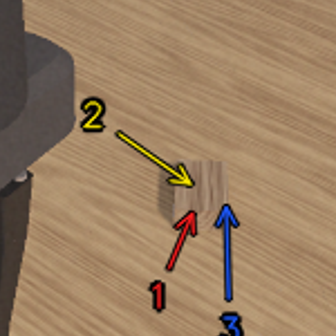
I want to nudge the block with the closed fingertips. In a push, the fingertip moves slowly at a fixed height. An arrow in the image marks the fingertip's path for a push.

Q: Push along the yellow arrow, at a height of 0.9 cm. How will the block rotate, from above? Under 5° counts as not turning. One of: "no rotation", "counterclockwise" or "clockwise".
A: clockwise
